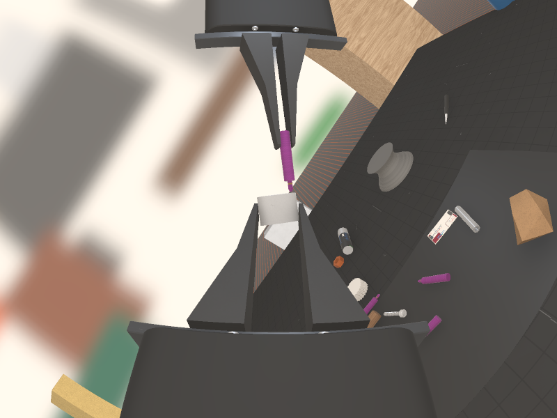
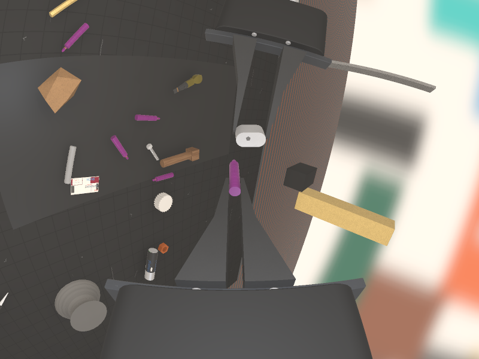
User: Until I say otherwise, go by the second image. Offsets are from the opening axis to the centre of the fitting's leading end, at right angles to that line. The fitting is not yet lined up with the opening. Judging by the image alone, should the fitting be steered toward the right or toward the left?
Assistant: Toward the right
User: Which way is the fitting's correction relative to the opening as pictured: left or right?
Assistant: Right
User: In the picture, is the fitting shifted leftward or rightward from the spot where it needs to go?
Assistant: It's shifted leftward.
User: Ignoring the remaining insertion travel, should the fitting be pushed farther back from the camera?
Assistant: No.
